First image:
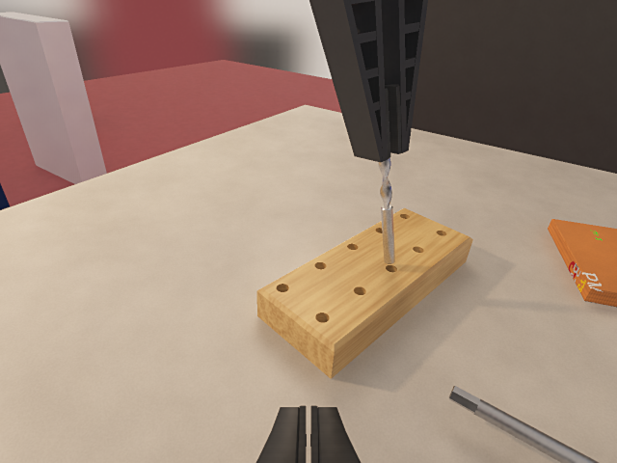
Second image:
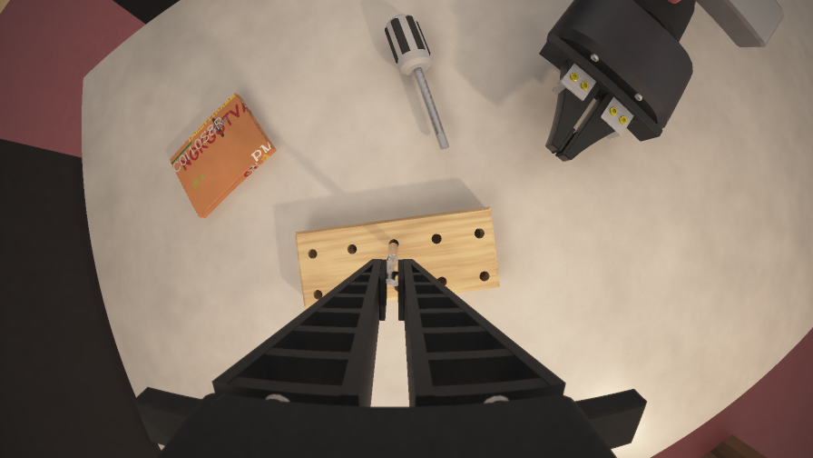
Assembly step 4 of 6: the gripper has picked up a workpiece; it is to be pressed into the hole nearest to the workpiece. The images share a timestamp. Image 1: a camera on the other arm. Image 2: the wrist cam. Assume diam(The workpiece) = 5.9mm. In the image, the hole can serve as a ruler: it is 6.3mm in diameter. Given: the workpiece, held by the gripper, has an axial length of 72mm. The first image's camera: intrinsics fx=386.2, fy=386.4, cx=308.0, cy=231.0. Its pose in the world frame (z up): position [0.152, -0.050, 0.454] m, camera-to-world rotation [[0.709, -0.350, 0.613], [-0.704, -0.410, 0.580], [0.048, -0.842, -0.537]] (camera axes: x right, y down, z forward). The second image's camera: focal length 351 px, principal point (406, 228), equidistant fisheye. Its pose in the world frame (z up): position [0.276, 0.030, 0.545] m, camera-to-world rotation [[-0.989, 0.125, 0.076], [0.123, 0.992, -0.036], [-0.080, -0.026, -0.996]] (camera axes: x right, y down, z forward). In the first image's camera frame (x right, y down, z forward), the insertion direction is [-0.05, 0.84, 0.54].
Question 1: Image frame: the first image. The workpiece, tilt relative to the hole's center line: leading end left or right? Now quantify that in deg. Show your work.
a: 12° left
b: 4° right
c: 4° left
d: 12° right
Leading end at (389, 261)
50 mm back along its center line: (384, 172)
If it were straight, that would be at (407, 174)
The difference has a component of 22.4 px left
At about 2.19 px/mm, that's 22.4 / 2.19 = 10.2 mm
Its rear end leans asin(10.2 / 50) = 12° that way, so its leading end points right
Answer: d

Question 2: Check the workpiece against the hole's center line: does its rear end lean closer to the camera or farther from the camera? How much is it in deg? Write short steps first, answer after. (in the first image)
If it were straight, the workpiece would be seen about 55° from end-on
It's seen about 56° from end-on
Its rear end leans 56 - 55 = 1° farther from the camera, so its leading end points closer to the camera
Answer: farther, 1°

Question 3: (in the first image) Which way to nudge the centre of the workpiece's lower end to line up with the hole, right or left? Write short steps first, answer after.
Leading end at (389, 261), hole at (391, 268)
Gap along the axis ≈ 3.4 mm
Pushed straight in, it lands at (388, 266)
Its miss has a component of 3.0 px left
Scale that way ≈ 1.92 px/mm
Offset = 3.0 / 1.92 = 1.6 mm
Answer: right

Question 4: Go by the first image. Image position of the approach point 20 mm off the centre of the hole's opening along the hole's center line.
(397, 237)

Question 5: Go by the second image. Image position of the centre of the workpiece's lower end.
(393, 247)

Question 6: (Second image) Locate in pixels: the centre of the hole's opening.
(393, 244)

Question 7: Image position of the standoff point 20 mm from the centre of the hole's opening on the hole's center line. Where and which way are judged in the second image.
(389, 244)

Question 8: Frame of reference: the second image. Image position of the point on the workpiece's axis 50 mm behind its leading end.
(392, 268)

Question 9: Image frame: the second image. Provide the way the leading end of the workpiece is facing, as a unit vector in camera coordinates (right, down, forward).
[-0.03, -0.15, 0.99]

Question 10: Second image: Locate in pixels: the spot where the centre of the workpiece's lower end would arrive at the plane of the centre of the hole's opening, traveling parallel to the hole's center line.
(393, 247)

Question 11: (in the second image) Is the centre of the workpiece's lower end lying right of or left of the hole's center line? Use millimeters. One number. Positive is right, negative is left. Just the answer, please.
0.1
